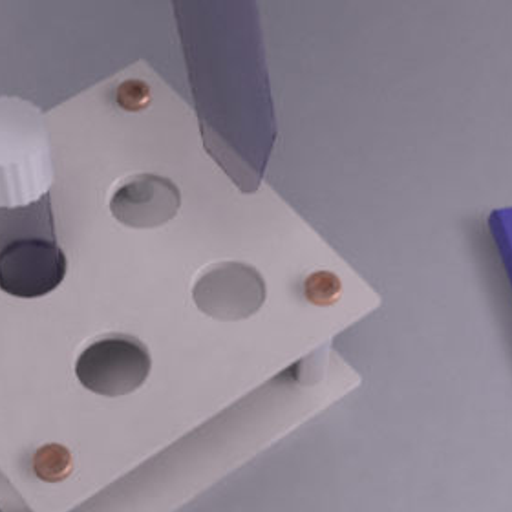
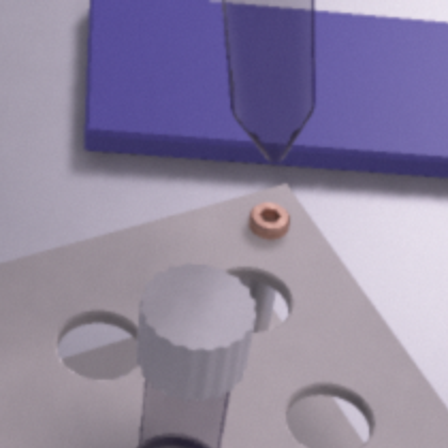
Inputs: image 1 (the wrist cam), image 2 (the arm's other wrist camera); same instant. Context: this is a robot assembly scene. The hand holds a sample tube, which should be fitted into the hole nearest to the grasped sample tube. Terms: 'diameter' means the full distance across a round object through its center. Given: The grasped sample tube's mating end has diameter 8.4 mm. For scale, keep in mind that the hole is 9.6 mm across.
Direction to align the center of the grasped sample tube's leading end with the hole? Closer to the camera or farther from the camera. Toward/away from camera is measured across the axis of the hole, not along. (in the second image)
Closer

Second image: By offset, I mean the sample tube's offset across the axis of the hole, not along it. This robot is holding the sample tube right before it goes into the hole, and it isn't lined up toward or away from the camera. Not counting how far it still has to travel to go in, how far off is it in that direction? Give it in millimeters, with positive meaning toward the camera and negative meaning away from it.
-2 mm

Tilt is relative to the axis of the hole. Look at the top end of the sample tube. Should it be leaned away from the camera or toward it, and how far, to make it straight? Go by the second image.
Away from the camera, 11 degrees

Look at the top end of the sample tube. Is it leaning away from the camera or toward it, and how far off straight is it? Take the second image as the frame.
Toward the camera, 11 degrees

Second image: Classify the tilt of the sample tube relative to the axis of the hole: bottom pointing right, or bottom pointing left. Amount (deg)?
9 deg right

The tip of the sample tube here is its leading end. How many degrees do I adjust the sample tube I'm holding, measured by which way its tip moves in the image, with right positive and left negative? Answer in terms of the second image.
-9°
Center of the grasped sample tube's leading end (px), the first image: [249, 187]
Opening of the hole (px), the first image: [227, 289]
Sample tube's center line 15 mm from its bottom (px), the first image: [228, 77]
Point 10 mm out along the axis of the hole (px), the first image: [230, 239]
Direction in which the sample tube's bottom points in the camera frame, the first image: [0.19, 0.53, 0.83]
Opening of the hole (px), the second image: [249, 299]
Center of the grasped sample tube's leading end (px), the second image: [275, 154]
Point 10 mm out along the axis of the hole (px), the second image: [261, 233]
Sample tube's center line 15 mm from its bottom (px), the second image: [270, 45]
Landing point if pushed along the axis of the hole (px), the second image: [251, 287]
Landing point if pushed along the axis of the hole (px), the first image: [242, 288]

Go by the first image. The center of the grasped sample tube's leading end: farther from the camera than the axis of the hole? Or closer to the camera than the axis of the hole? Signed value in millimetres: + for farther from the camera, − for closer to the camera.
0
